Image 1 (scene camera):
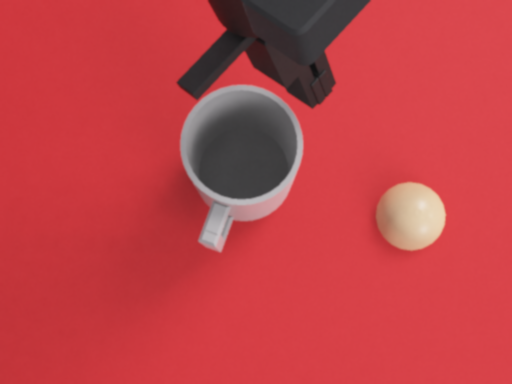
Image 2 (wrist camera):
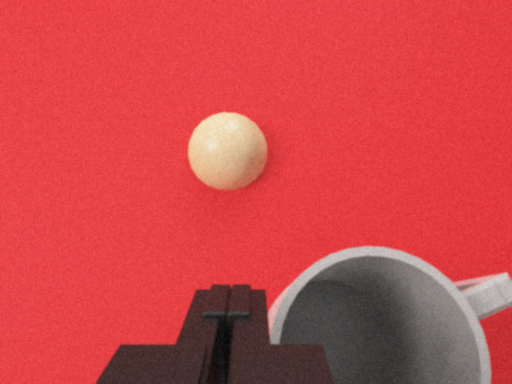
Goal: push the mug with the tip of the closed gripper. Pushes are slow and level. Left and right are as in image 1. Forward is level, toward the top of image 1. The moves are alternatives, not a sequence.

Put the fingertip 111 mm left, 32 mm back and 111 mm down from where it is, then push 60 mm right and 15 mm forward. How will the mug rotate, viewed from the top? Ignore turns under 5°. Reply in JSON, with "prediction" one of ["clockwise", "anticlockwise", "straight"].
{"prediction": "clockwise"}

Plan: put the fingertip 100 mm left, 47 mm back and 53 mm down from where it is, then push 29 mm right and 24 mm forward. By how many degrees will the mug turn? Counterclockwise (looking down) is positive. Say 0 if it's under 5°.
-26

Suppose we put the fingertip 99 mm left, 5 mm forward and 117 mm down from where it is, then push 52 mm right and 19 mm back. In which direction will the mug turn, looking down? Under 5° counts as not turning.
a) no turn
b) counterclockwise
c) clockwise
c

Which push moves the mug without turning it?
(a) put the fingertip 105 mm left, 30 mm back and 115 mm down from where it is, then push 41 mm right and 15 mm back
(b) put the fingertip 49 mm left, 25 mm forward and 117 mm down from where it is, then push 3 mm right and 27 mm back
(b)
